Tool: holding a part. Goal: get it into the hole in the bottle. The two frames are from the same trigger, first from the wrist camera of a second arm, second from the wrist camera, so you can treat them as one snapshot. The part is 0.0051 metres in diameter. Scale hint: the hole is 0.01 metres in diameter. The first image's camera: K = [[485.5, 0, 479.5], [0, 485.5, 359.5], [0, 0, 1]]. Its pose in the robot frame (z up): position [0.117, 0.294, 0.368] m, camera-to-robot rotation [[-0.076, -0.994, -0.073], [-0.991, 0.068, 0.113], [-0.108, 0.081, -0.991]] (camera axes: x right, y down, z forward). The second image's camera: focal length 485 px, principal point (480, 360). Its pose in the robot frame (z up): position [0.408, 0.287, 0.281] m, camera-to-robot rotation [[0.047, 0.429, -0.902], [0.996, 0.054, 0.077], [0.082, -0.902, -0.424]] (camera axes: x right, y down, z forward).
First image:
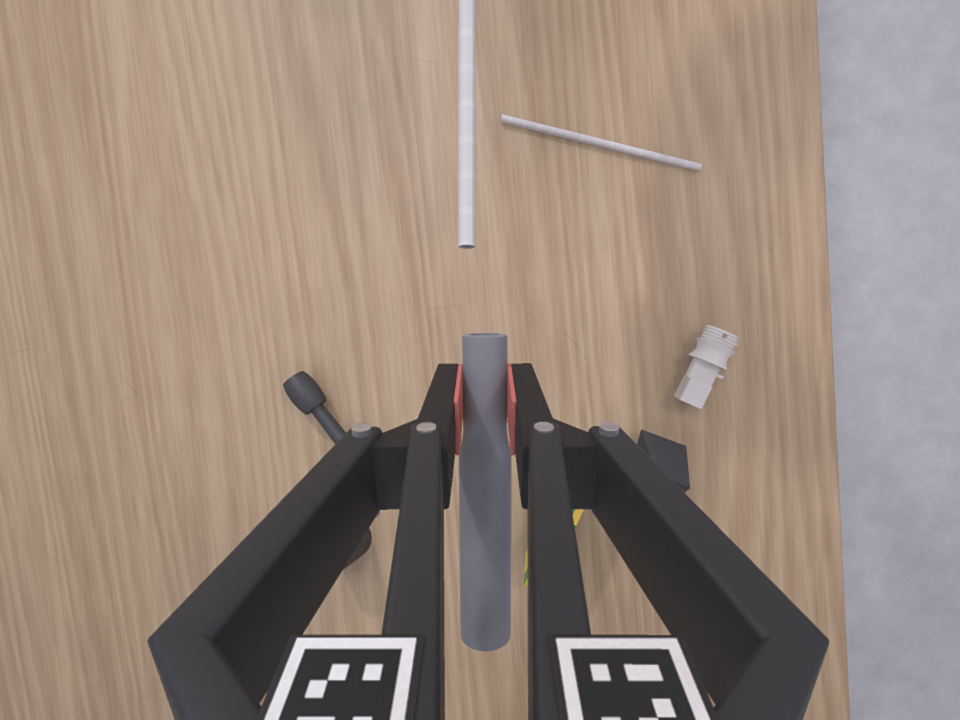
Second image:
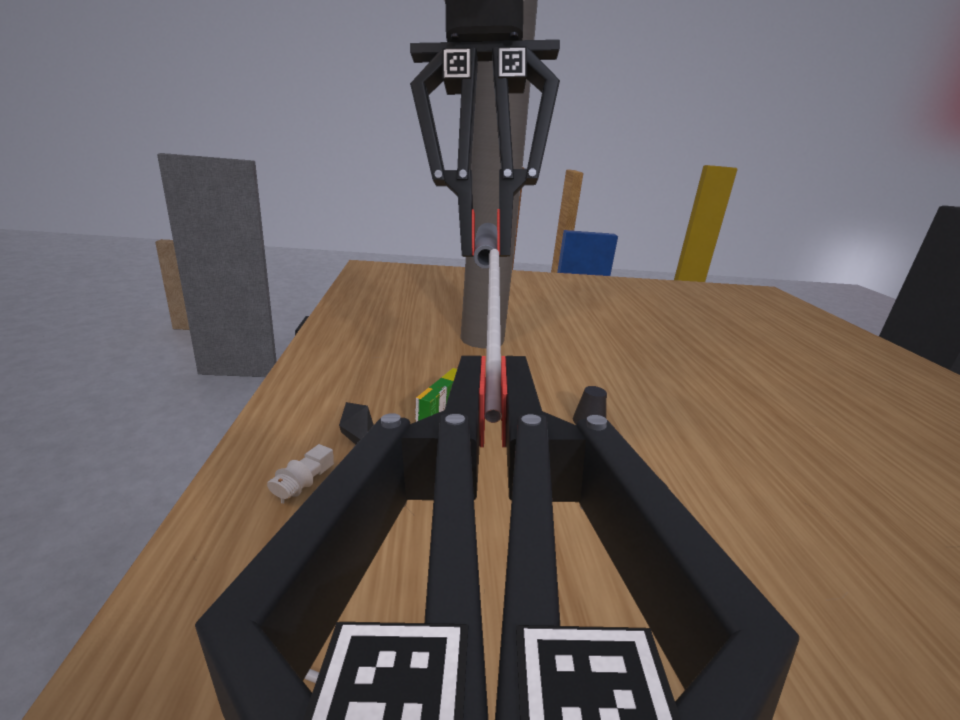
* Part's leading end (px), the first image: (466, 246)
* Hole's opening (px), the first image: (484, 334)
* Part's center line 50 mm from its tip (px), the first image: (467, 83)
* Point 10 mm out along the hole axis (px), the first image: (484, 303)
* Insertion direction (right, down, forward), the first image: [0.00, 0.99, 0.13]
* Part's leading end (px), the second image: (494, 253)
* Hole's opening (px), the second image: (485, 257)
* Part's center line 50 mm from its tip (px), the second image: (494, 289)
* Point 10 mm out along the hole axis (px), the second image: (485, 260)
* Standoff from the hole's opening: 27.1 mm
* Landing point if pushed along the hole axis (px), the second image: (494, 245)
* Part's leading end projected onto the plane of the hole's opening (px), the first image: (467, 336)
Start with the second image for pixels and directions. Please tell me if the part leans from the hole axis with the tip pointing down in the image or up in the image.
Up
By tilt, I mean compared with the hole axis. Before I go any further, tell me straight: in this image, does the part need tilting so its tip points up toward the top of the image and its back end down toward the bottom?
No
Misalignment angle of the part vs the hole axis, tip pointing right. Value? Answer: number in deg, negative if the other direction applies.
0.0
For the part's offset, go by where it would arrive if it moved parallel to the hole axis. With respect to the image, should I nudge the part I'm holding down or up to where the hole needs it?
down
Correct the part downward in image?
Yes
